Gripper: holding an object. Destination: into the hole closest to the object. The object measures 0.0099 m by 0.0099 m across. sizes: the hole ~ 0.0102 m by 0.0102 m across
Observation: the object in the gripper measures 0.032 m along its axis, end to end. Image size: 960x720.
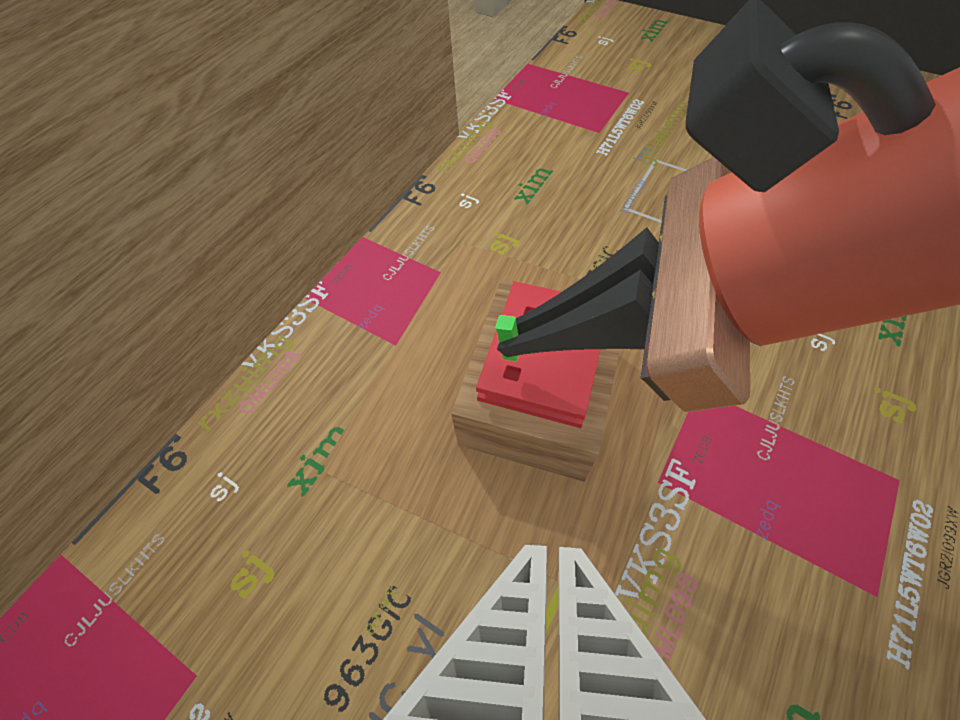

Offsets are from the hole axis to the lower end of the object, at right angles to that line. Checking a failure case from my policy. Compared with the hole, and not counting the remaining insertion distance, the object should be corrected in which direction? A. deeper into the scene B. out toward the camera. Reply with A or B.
B
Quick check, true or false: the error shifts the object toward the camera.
False
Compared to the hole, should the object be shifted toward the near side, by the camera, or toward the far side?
Toward the near side, 3.1 mm.
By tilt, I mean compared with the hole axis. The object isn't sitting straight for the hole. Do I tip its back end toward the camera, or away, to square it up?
Toward
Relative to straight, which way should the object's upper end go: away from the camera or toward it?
Its upper end should go toward the camera.
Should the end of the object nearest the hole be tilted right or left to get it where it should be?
left
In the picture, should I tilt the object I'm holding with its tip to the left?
Yes
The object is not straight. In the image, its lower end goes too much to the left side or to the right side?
right
